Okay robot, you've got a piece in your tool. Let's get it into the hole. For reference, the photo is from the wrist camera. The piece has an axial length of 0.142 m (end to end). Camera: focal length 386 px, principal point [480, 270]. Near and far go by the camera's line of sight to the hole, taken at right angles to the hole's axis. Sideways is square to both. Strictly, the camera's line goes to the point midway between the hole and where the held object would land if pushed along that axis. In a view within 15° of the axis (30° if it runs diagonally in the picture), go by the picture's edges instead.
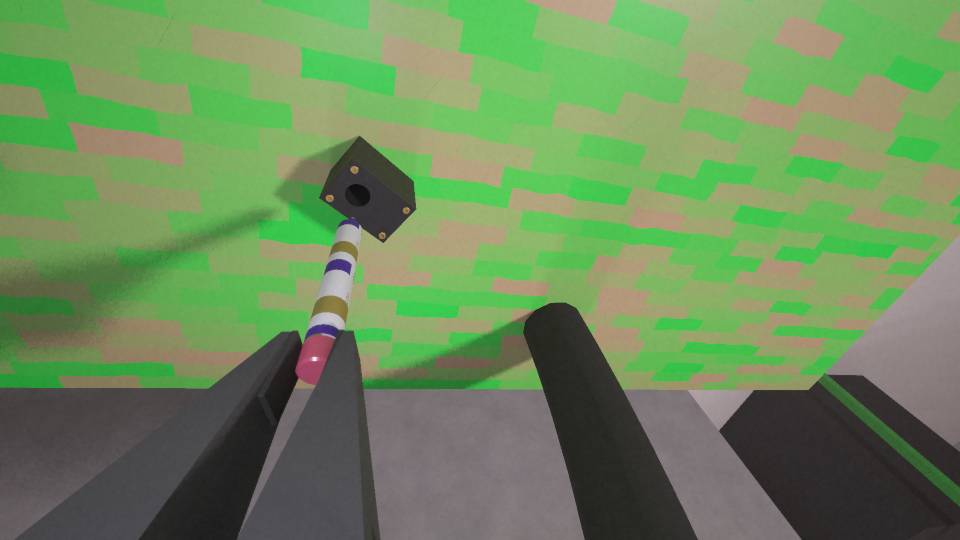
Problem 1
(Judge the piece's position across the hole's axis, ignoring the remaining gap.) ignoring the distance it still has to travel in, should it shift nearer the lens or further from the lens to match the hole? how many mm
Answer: nearer the lens, 5 mm
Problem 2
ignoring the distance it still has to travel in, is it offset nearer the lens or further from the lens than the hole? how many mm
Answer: further from the lens, 5 mm
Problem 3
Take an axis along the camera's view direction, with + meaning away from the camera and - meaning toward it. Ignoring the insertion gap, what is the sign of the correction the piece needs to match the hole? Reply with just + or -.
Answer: -
